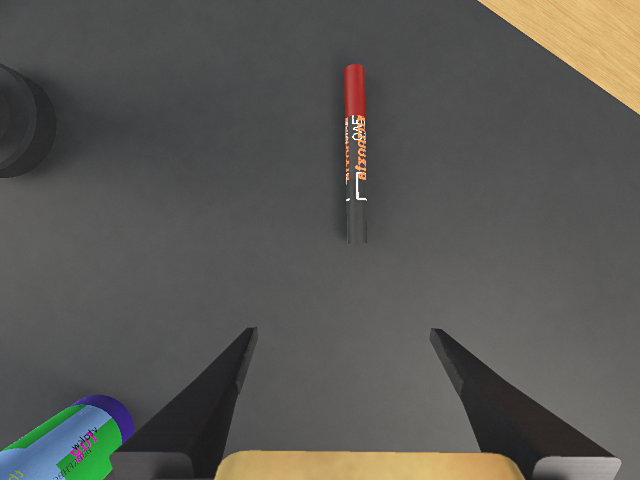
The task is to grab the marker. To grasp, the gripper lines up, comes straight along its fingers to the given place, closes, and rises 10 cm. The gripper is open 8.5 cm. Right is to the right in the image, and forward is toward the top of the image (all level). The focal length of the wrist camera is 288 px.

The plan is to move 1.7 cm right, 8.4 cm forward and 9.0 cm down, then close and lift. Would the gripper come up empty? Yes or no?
No
